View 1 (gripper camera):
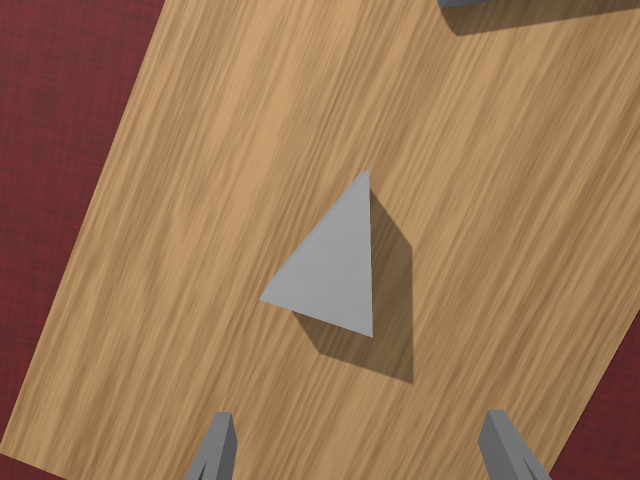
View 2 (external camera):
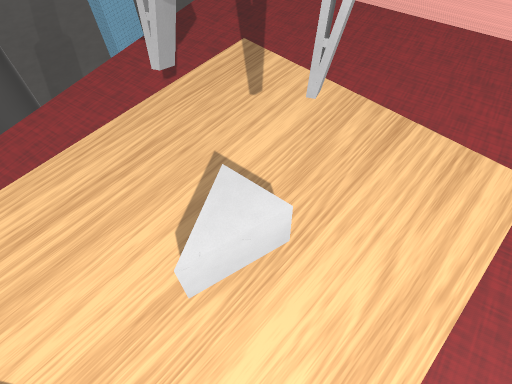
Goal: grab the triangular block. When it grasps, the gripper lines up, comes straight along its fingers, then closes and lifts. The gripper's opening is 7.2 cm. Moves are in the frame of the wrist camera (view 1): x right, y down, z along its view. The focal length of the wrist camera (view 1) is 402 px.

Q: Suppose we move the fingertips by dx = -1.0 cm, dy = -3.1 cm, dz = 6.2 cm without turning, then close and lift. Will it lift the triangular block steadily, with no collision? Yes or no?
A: Yes

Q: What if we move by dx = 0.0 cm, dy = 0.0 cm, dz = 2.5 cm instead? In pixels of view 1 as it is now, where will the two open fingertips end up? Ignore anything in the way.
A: (249, 395) and (454, 393)

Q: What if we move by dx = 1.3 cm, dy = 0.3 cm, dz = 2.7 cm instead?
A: (286, 402) and (486, 400)
